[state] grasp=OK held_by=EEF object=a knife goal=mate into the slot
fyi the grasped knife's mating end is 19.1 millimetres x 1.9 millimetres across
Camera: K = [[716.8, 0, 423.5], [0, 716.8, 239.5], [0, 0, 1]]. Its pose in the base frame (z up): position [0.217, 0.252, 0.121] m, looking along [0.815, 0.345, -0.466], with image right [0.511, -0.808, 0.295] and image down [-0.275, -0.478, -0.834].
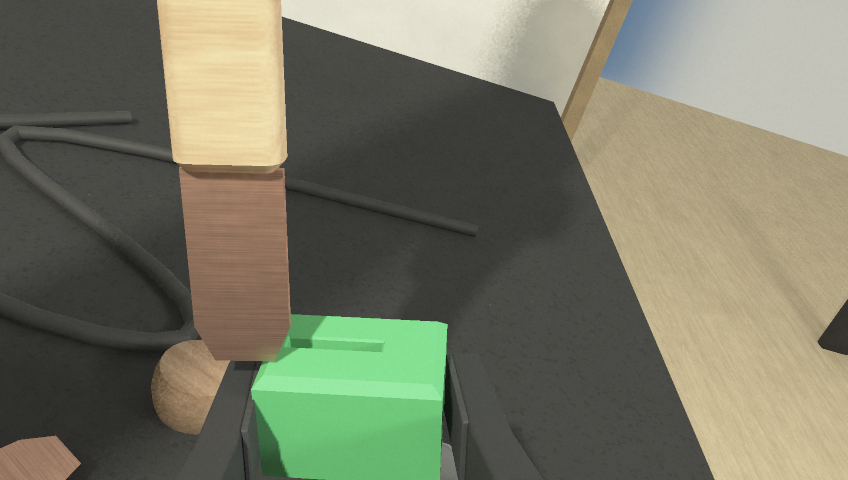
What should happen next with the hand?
Tilt the knife's back end 2.6° to the left and 7.5° toward the viewer, pivoting on its tip. Roll it 4.5° clockwise, as seen from its back end. Move the knife 18.9 mm to the right and 2.9 mm away from the viewer. Then slide it straight in.
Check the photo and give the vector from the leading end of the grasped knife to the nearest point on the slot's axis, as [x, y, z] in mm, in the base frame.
[14.9, -10.7, 5.0]
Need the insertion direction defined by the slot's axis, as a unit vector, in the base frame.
[0.15, -0.23, -0.96]
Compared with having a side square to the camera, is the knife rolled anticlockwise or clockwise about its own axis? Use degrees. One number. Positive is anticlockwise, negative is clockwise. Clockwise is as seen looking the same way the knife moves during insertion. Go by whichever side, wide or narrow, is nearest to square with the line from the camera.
-14.1
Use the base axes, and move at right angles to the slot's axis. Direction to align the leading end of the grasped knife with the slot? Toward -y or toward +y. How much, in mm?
10.7 mm -y
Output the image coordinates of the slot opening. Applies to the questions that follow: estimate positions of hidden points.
[334, 343]
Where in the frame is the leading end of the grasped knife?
[245, 359]
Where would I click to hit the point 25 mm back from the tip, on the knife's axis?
[237, 248]
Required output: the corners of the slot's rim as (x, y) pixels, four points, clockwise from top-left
[289, 336], [383, 341], [381, 350], [286, 345]
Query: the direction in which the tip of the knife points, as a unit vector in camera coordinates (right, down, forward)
[-0.03, 0.93, 0.37]
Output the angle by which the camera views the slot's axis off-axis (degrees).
52.5
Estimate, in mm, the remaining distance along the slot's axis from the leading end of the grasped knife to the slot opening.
0.9 mm
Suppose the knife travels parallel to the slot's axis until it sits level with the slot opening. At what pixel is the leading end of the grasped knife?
[245, 363]
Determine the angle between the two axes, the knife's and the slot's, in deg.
8.0
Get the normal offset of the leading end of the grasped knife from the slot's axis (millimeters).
19.1
